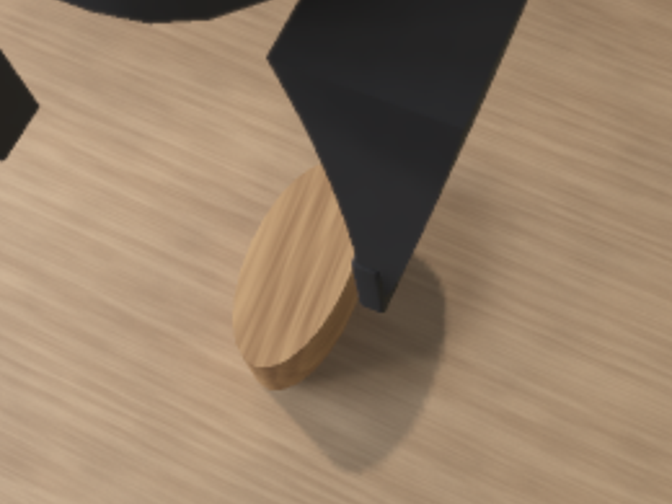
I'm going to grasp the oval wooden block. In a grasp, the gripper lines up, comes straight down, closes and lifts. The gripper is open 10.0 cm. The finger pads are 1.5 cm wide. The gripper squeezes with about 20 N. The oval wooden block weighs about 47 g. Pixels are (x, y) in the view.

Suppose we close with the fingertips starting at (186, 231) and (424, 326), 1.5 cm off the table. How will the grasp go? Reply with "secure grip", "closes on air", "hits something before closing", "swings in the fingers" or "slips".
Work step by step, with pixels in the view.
Way in: clear.
The fingers overlap it by 1.6 cm from their tips.
Width at the pads: 3.8 cm
Once gripped, the pads press on it head-on.
Weight: about 47 g
Center of mass: (304, 275), 0.1 cm horizontally from the middle of where it's gripped
The pads can hold that.
Answer: secure grip
